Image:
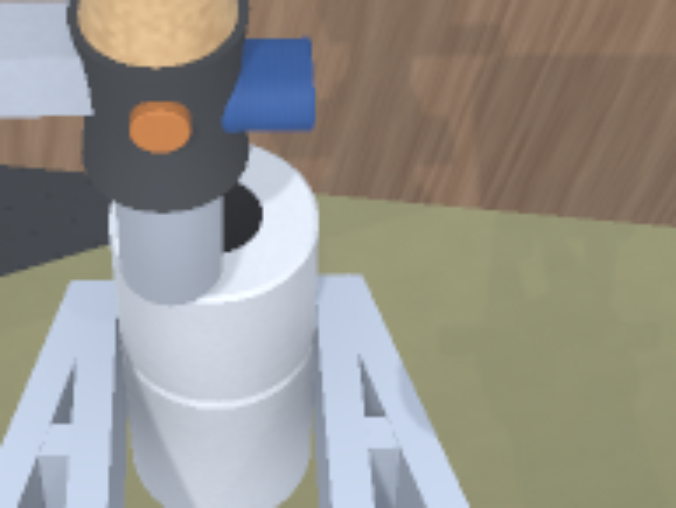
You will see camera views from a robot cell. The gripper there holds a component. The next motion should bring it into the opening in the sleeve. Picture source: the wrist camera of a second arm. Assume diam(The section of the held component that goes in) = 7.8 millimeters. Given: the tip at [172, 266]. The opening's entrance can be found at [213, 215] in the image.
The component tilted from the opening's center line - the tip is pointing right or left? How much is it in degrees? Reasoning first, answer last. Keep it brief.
Tip at [172, 266]
20 mm back along its center line: [161, 80]
If it were straight, that would be at [160, 83]
The difference has a component of 1.7 px right
At about 14.91 px/mm, that's 1.7 / 14.91 = 0.1 mm
Its back end leans asin(0.1 / 20) = 0° that way
=> 0°
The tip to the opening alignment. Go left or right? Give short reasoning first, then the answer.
Tip at [172, 266], opening at [213, 215]
Gap along the axis ≈ 4.2 mm
Pushed straight in, it lands at [174, 299]
Its miss has a component of 43.3 px left
Scale that way ≈ 12.63 px/mm
Offset = 43.3 / 12.63 = 3.4 mm
=> right
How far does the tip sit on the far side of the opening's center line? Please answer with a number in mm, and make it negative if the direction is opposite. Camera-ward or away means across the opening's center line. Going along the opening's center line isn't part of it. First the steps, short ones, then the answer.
Tip at [172, 266], opening at [213, 215]
Gap along the axis ≈ 4.2 mm
Pushed straight in, it lands at [174, 299]
Its miss has a component of 82.7 px toward the camera
Scale that way ≈ 9.95 px/mm
Offset = 82.7 / 9.95 = 8.3 mm
=> -8.3
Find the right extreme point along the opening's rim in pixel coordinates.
[262, 212]
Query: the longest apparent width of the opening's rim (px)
99 px
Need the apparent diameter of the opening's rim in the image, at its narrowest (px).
76 px
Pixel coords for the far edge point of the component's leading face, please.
[170, 227]
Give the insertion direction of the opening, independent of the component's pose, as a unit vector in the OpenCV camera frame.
[0.02, 0.66, 0.75]
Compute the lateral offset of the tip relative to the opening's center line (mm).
9.0 mm
